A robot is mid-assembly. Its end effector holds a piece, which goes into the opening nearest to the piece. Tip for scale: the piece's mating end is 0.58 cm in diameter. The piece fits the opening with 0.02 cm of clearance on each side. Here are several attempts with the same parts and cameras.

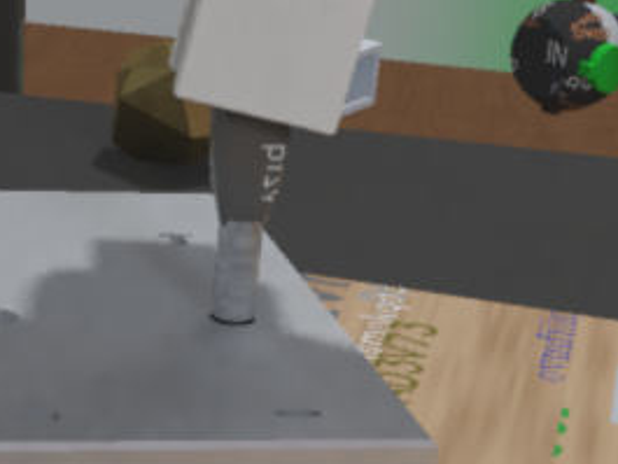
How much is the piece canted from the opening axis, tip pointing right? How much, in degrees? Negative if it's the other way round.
0
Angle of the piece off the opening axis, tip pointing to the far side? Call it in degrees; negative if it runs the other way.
0
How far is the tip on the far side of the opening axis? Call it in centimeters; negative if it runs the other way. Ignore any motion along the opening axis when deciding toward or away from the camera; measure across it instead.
0.00
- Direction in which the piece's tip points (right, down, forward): [-0.08, 0.94, 0.32]

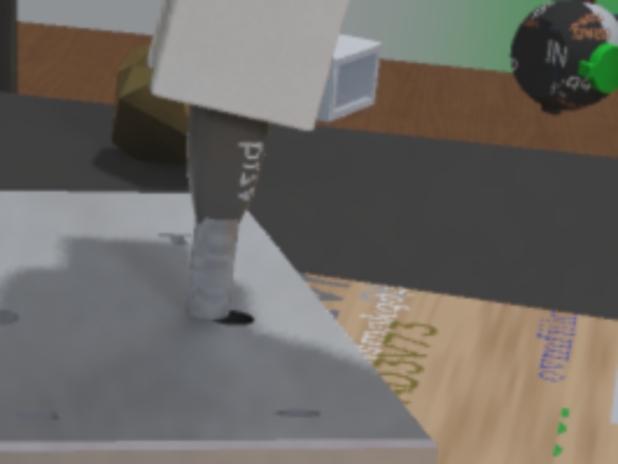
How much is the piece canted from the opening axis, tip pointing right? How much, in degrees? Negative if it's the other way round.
-1
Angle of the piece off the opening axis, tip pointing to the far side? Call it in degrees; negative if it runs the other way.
0
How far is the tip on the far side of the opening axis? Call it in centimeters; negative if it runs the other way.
-0.04
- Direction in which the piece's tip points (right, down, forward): [-0.10, 0.94, 0.32]

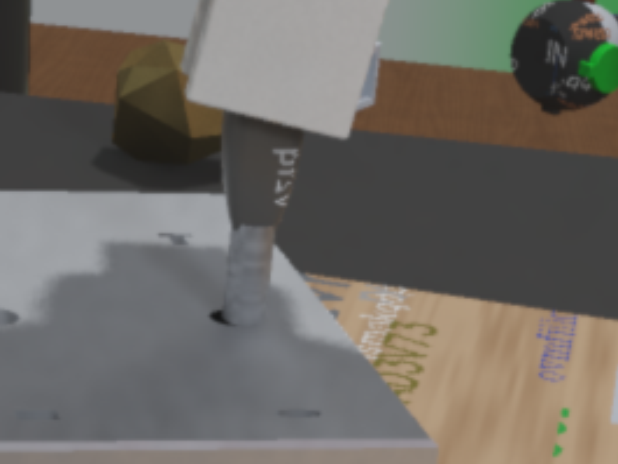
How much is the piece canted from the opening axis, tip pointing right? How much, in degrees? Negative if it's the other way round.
0
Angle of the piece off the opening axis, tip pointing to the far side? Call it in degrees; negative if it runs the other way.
0
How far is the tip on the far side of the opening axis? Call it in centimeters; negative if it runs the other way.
-0.09
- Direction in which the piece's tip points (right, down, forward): [-0.08, 0.94, 0.32]

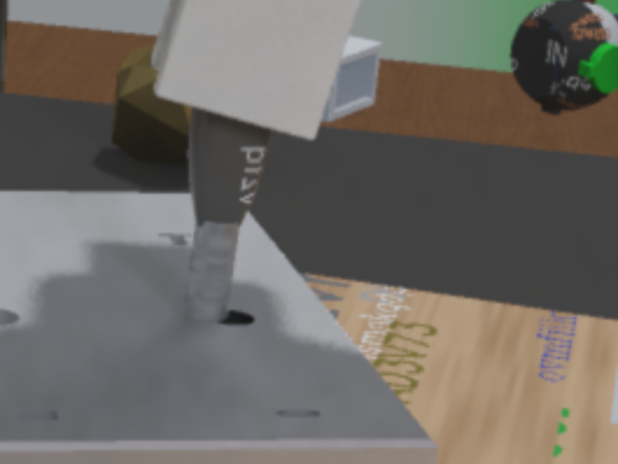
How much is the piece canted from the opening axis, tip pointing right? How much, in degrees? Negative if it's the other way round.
-2
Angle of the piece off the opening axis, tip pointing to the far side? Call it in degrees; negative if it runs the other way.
1
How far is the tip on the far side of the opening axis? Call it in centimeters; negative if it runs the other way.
-0.04
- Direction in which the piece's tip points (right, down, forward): [-0.12, 0.93, 0.34]

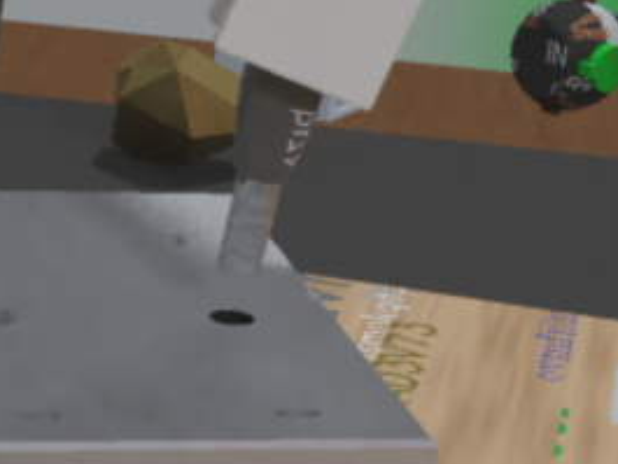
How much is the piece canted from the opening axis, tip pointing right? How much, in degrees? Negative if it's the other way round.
-7
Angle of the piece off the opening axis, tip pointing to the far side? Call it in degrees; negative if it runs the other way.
5
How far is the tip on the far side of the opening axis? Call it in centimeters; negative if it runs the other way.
-0.14
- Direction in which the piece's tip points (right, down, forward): [-0.20, 0.89, 0.41]

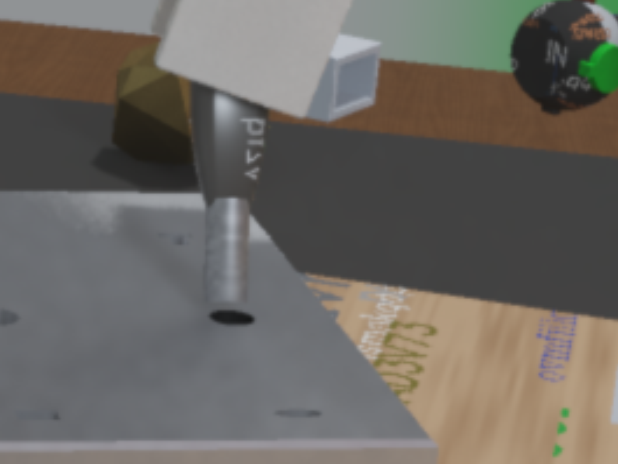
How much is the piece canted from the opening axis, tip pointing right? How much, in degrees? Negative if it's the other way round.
4
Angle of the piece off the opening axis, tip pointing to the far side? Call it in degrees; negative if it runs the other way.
-19
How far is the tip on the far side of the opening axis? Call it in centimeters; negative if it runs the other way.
0.11
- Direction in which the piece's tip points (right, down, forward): [-0.02, 1.00, -0.01]

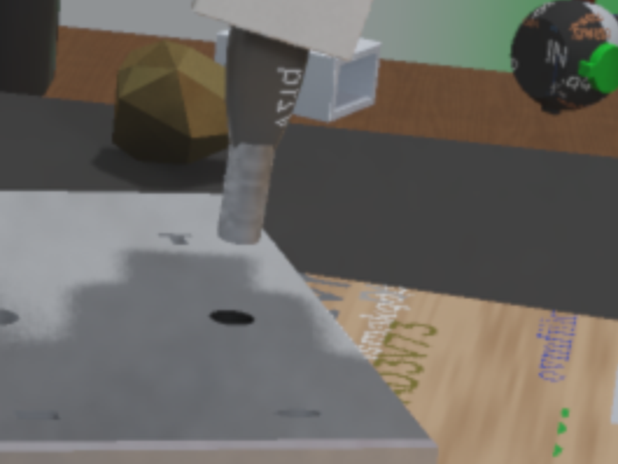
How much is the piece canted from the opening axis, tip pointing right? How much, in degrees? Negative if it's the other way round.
-3
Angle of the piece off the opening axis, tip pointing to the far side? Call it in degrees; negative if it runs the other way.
1
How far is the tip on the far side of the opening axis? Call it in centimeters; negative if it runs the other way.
0.16
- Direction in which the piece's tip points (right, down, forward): [-0.13, 0.93, 0.34]
